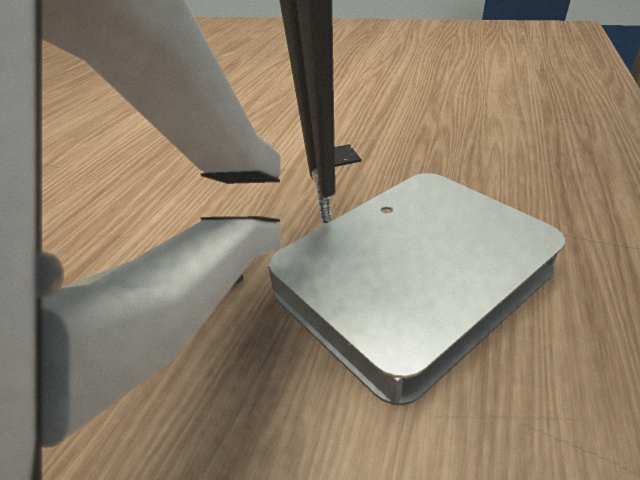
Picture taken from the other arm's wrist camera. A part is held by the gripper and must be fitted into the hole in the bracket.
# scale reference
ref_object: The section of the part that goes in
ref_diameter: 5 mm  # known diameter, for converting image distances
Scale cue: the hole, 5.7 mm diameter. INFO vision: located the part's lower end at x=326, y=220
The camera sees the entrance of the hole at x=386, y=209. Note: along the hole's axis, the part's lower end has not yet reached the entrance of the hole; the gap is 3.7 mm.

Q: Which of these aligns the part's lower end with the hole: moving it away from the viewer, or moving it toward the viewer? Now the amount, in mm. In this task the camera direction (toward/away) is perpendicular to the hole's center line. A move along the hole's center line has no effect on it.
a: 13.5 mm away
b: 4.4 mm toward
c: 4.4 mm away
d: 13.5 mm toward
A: a
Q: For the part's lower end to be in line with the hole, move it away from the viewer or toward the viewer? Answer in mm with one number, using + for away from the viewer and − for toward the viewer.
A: 13.5
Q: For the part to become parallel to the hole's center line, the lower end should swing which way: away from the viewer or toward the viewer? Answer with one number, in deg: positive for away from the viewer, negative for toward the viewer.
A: -5
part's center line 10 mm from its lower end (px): x=324, y=204
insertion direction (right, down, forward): [0.06, 0.77, 0.63]
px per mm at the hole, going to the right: 2.0
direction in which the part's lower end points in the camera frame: [0.09, 0.71, 0.70]
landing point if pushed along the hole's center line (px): x=326, y=226
